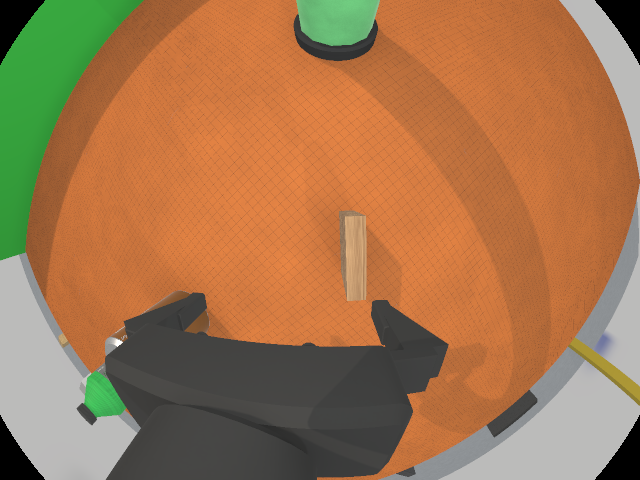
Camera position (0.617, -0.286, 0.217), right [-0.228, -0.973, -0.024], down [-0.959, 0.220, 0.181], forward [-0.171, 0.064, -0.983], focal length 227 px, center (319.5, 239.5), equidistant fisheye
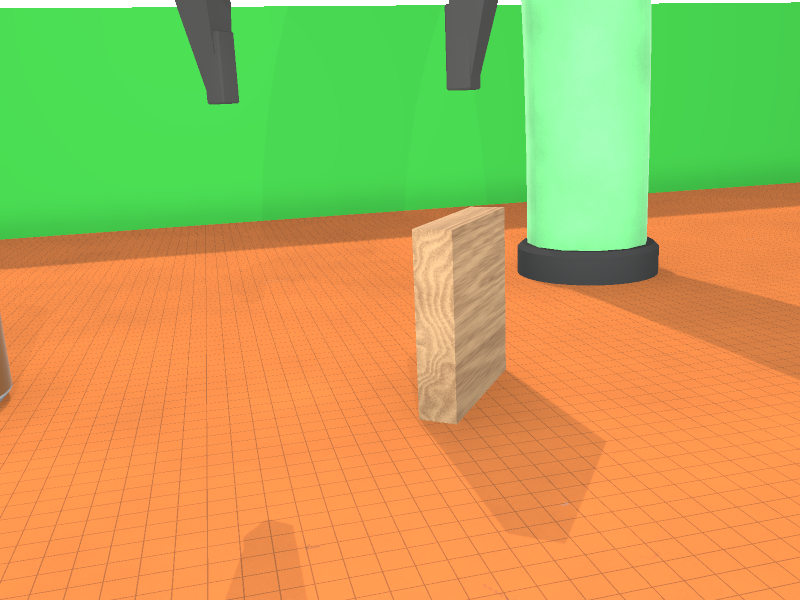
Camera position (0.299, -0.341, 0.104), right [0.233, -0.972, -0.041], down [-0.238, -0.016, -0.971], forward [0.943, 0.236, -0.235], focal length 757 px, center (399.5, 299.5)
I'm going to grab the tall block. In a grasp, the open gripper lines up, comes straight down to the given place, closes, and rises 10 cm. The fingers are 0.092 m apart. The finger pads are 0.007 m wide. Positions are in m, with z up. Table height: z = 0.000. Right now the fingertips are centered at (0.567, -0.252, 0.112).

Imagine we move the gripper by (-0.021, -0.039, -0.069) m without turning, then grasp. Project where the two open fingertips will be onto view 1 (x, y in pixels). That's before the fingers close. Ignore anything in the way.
(295, 281) and (404, 281)

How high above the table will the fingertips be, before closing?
0.043 m

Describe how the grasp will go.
It's held firmly, and lifts cleanly.
